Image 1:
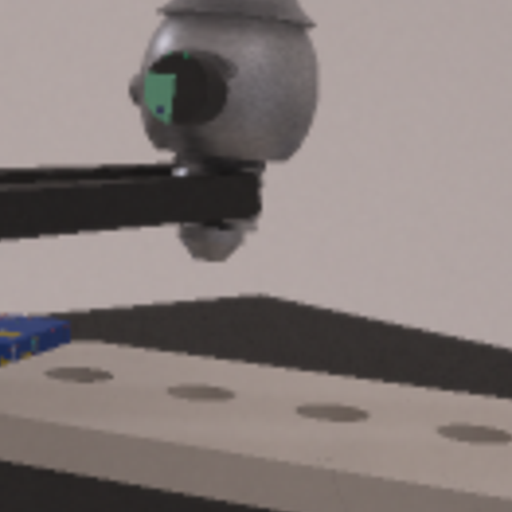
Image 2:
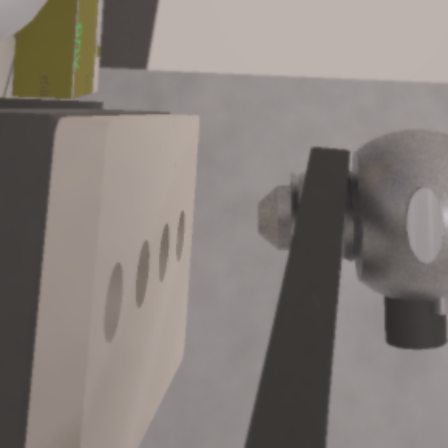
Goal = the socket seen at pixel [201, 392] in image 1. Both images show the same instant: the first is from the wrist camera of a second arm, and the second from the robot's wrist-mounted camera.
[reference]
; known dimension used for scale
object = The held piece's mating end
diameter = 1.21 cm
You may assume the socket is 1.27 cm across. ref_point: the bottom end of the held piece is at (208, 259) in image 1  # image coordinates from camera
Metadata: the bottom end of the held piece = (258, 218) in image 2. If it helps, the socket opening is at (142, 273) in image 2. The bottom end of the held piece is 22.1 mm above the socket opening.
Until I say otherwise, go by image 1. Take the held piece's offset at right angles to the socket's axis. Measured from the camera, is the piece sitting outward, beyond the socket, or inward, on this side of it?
Outward
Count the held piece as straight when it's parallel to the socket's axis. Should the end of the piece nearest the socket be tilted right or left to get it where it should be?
right
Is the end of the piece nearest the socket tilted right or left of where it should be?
left
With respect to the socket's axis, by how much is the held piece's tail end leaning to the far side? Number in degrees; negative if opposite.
+3
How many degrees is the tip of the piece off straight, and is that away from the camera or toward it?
3°, toward the camera
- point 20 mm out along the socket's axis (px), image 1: (207, 281)
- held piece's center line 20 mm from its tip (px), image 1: (221, 150)
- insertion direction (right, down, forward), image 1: [-0.04, 0.98, 0.22]
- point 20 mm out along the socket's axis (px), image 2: (245, 277)
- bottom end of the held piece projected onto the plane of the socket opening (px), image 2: (142, 213)
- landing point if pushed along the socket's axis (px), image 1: (201, 377)
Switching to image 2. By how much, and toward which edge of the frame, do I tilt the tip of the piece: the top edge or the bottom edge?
4° toward the top edge
